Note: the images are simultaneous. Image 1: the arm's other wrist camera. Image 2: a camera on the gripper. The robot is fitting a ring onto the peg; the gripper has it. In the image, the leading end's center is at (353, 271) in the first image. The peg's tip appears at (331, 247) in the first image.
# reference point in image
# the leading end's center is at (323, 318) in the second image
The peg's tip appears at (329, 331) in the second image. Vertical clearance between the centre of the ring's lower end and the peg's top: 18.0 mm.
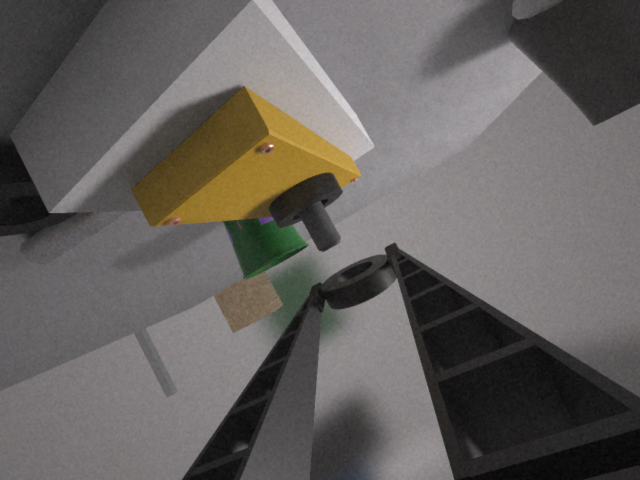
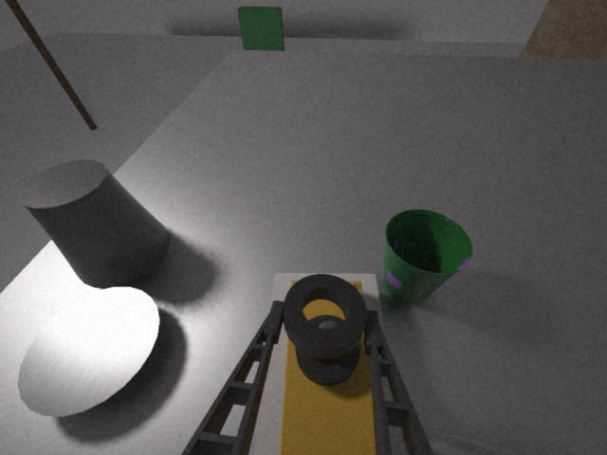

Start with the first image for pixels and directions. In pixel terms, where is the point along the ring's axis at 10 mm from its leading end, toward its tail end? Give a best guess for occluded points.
(361, 287)

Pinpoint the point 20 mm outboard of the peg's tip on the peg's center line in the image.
(348, 278)

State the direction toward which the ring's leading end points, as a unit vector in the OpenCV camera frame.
[-0.45, -0.89, -0.10]

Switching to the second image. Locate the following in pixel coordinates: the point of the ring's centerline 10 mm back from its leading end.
(325, 308)

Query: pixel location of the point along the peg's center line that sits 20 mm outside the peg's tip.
(331, 317)

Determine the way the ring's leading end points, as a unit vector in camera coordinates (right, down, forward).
[-0.08, 0.74, 0.67]

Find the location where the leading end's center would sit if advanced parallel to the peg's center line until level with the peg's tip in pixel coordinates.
(322, 331)

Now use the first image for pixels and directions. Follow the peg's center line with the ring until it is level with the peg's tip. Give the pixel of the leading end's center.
(338, 243)

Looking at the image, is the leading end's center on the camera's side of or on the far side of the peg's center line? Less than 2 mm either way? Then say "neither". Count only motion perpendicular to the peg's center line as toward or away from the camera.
neither

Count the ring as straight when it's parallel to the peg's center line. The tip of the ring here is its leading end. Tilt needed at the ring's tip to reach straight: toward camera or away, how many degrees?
Away, 8.5°

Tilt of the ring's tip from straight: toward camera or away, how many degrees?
Toward, 8.5°

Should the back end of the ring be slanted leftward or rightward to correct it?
It should be slanted rightward.

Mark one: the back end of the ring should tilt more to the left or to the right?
right
